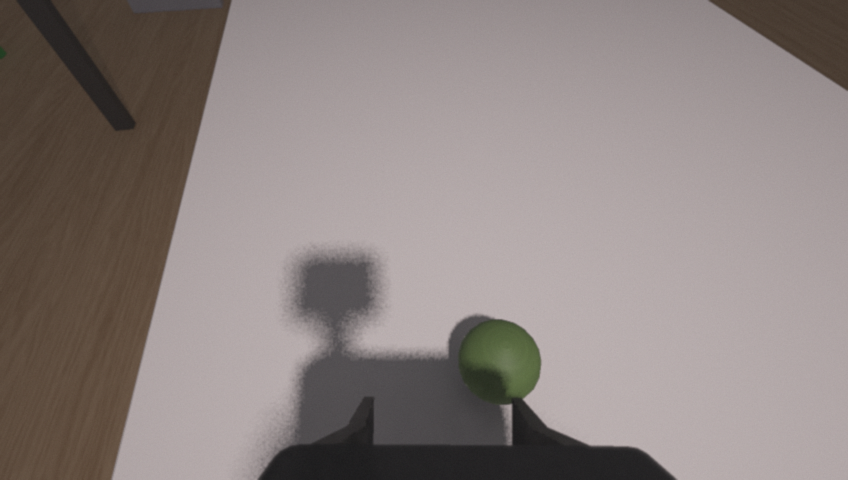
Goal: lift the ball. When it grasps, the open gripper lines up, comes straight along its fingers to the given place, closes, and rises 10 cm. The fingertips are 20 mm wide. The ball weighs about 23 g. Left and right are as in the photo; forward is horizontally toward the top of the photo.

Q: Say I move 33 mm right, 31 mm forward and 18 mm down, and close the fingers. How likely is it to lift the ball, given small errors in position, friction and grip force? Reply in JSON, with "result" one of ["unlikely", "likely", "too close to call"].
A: {"result": "likely"}

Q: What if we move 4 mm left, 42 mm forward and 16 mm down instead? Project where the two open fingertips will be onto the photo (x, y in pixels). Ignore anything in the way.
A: [374, 339] and [485, 340]

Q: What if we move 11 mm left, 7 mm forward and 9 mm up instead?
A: [345, 397] and [486, 398]

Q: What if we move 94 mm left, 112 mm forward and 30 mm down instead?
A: [246, 244] and [334, 245]

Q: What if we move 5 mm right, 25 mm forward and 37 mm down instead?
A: [394, 386] and [501, 387]

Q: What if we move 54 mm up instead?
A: [357, 380] and [546, 382]

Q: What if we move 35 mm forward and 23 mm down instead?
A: [383, 357] and [493, 358]

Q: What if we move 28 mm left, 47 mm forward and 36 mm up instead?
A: [306, 276] and [444, 277]

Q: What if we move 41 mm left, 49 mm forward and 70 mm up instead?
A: [248, 221] and [414, 223]
